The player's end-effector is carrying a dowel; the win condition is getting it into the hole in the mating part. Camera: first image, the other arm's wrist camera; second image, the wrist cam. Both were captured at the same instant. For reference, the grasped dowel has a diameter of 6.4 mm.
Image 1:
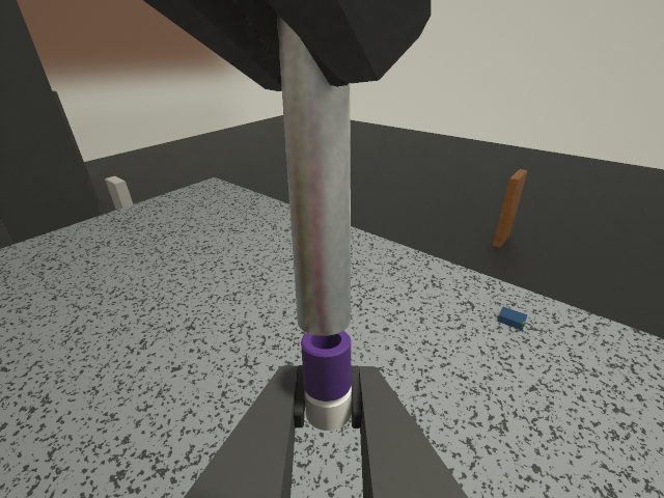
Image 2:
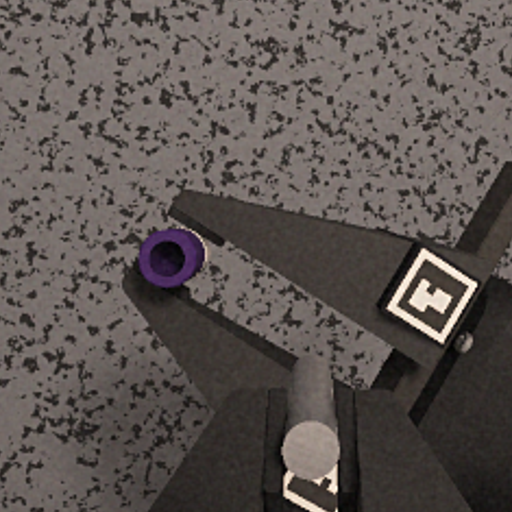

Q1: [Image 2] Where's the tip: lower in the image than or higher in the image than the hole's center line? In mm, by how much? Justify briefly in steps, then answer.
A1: Tip at (311,373), hole at (166,258)
Gap along the axis ≈ 27.1 mm
Pushed straight in, it lands at (311,344)
Its miss has a component of 86.3 px down in the image
Scale that way ≈ 5.04 px/mm
Offset = 86.3 / 5.04 = 17.1 mm
So: lower, 17.1 mm
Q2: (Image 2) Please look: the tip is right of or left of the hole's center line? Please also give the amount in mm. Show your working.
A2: Tip at (311,373), hole at (166,258)
Gap along the axis ≈ 27.1 mm
Pushed straight in, it lands at (311,344)
Its miss has a component of 145.5 px right
Scale that way ≈ 4.99 px/mm
Offset = 145.5 / 4.99 = 29.2 mm
So: right, 29.2 mm
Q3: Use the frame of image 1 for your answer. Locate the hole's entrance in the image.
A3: (325,339)
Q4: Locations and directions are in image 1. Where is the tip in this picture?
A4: (324,320)
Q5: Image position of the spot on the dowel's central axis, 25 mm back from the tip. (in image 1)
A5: (316,93)
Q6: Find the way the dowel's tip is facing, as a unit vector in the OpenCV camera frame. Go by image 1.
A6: [0.02, 0.93, 0.37]
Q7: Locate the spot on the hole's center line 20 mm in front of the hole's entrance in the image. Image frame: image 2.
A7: (145,266)
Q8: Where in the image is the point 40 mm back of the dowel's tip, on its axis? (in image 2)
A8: (311,449)
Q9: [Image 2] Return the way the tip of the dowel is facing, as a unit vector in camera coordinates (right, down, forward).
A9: [-0.02, 0.08, 1.00]
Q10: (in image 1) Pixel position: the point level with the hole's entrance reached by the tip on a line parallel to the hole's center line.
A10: (330,477)
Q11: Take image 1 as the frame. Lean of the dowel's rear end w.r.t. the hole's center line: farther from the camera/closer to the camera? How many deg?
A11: 0 deg
